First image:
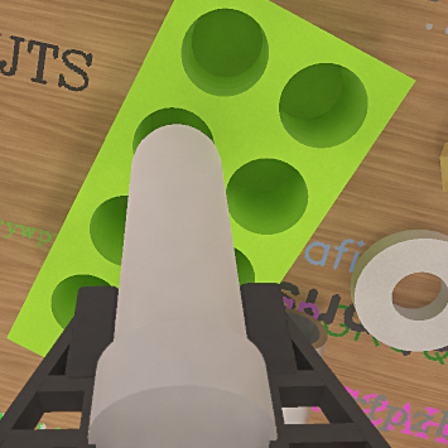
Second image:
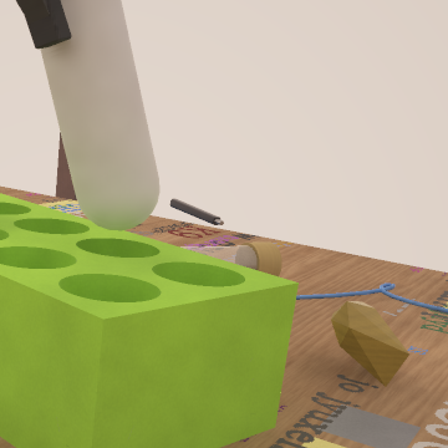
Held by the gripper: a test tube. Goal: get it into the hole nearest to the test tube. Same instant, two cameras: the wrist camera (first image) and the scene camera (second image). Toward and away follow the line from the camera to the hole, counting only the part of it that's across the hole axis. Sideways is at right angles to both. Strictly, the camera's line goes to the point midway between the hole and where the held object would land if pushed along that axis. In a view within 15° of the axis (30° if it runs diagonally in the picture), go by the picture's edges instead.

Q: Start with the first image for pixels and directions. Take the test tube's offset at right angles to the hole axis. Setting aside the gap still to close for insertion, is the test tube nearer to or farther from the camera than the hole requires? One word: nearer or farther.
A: nearer
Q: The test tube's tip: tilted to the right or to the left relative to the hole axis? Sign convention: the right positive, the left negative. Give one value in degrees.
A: -12
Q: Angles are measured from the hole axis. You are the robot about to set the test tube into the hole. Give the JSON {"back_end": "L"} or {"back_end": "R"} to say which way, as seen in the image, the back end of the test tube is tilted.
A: {"back_end": "R"}
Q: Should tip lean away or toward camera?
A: away
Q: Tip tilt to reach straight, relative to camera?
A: 14° away from the camera.
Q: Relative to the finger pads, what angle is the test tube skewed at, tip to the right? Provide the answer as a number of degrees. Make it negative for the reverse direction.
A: 0
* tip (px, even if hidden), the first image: [176, 145]
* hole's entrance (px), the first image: [173, 147]
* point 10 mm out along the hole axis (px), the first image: [169, 156]
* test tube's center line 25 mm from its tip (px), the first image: [177, 192]
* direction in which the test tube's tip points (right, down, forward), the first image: [-0.01, -0.54, 0.84]
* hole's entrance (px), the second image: [117, 247]
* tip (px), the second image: [126, 228]
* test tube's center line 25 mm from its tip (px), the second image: [109, 153]
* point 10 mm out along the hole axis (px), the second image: [120, 218]
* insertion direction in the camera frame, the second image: [-0.08, 0.96, 0.28]
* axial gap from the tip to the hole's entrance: 7.4 mm
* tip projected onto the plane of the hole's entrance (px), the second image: [124, 249]
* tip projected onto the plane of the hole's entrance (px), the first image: [178, 139]
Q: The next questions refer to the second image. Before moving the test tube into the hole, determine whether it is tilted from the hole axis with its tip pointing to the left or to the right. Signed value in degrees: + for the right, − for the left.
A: 18
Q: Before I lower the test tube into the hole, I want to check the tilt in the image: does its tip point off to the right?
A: Yes
